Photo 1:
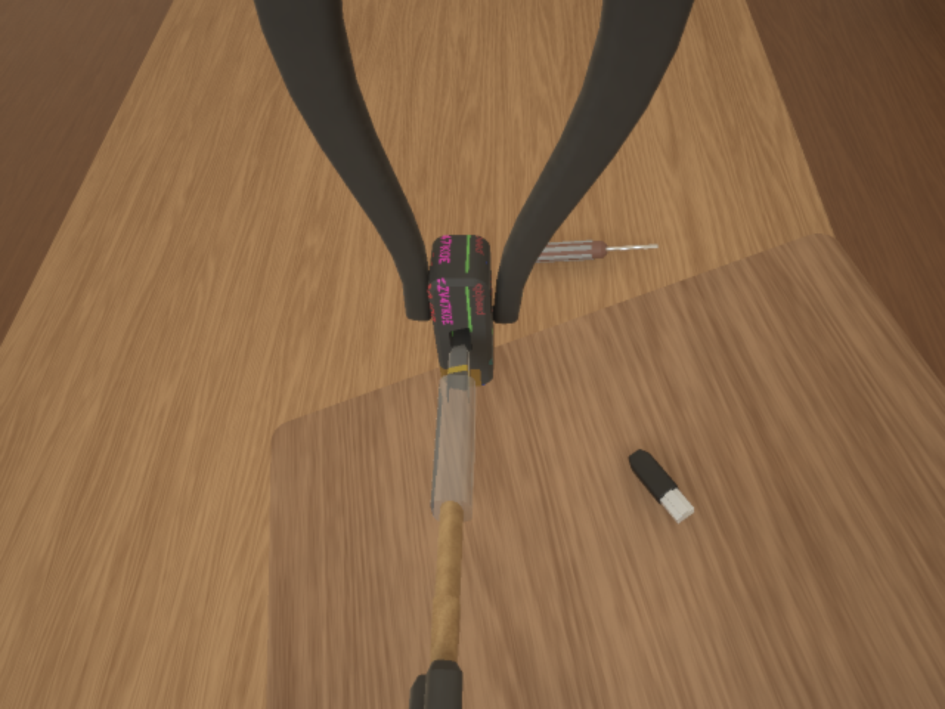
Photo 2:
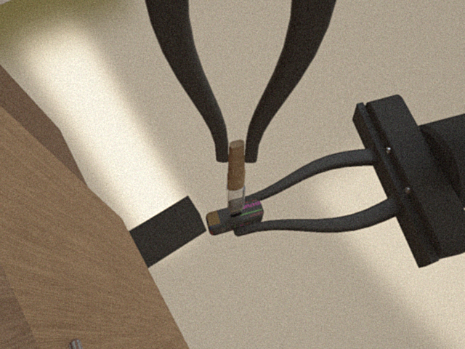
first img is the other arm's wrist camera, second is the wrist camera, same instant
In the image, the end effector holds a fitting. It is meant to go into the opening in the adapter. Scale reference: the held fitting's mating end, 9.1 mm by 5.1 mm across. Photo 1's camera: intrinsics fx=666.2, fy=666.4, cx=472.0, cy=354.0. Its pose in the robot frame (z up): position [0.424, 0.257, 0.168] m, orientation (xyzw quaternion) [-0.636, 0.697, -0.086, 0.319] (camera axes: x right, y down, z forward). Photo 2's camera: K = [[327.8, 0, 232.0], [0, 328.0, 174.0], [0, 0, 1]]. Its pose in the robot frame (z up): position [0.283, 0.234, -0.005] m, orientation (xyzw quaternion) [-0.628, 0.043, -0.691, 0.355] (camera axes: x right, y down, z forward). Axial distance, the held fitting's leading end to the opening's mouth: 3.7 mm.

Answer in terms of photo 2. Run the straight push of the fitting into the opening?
Yes. It's lined up and straight, so push it straight in.
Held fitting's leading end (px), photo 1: (460, 351)
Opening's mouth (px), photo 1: (460, 339)
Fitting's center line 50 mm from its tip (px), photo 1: (450, 538)
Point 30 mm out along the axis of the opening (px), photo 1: (455, 440)
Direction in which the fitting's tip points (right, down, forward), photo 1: [0.03, -0.80, 0.59]
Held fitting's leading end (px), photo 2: (235, 211)
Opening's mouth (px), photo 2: (235, 213)
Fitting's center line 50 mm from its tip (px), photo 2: (236, 182)
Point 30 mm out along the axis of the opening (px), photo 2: (235, 197)
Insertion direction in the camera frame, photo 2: [0.00, 0.46, 0.89]
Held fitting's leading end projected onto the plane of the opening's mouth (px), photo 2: (235, 213)
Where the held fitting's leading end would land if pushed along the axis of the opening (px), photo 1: (460, 340)
